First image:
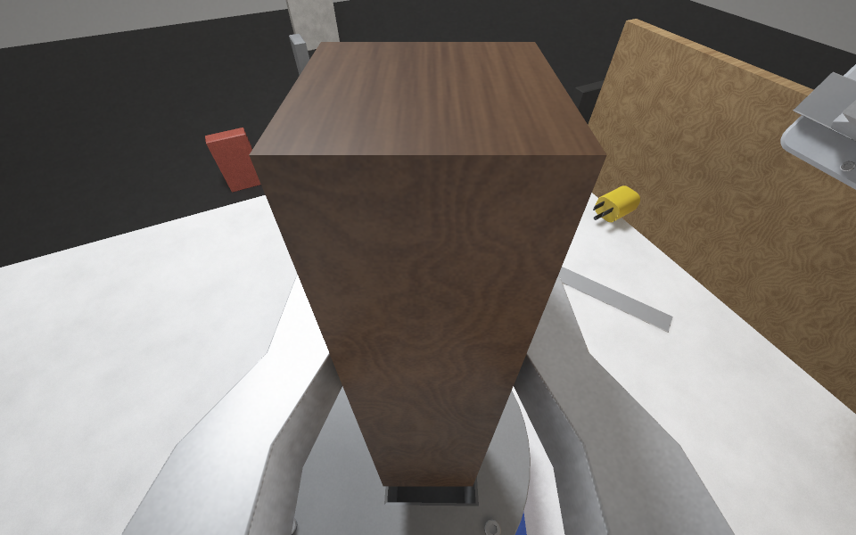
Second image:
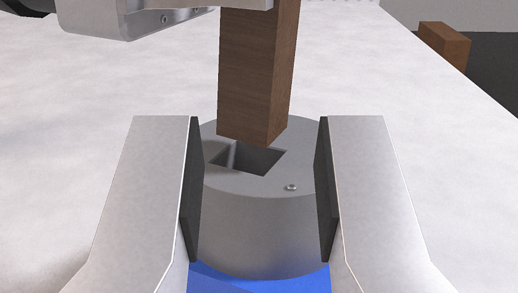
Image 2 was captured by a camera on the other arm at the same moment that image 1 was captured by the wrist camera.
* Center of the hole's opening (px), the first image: (431, 453)
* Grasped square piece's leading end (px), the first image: (427, 438)
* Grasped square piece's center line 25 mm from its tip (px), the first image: (427, 414)
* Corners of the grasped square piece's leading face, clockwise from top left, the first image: (389, 398), (466, 398), (472, 486), (383, 486)
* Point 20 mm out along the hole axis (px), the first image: (432, 441)
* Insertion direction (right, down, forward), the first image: [0.00, 0.63, 0.78]
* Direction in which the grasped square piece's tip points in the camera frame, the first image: [0.00, 0.67, 0.74]
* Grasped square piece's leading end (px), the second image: (252, 130)
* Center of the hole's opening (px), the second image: (248, 156)
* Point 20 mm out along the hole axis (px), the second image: (249, 127)
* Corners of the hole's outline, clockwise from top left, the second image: (209, 162), (236, 139), (285, 150), (262, 175)
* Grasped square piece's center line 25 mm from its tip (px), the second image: (255, 92)
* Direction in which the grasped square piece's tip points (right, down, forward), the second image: [-0.07, 0.88, 0.48]
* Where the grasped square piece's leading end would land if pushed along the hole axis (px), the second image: (252, 155)
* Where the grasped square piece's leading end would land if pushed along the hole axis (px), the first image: (427, 449)

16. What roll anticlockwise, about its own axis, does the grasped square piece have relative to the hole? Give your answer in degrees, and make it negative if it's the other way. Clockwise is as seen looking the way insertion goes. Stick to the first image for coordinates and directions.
1

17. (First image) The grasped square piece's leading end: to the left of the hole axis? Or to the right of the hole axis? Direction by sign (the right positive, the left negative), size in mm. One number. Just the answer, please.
-2

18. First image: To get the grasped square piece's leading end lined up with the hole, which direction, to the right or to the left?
Right

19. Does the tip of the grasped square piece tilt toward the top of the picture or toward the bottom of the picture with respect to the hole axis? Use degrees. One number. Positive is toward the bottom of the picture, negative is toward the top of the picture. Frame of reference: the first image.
3
